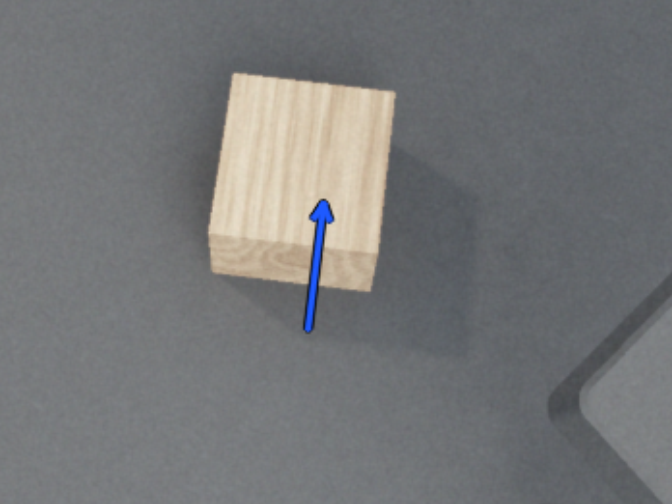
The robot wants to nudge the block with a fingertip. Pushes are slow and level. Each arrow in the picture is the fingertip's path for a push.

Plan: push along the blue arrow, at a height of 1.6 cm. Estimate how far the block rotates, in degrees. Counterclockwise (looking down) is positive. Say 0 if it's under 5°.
16
